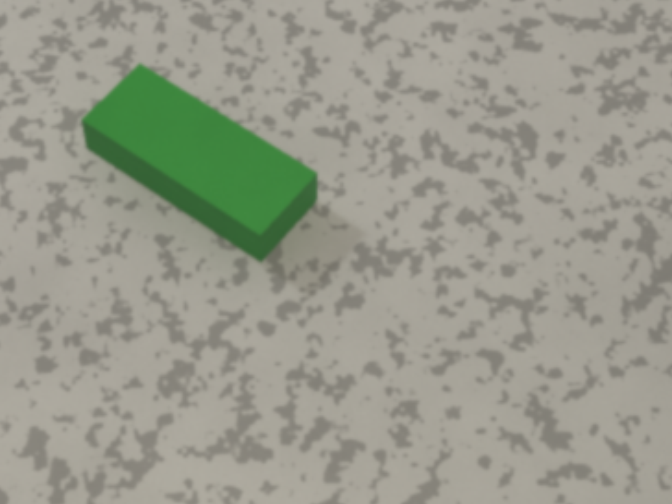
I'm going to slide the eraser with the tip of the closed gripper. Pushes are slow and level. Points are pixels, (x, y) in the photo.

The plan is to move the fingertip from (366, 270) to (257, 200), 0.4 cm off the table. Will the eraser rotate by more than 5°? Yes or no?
No
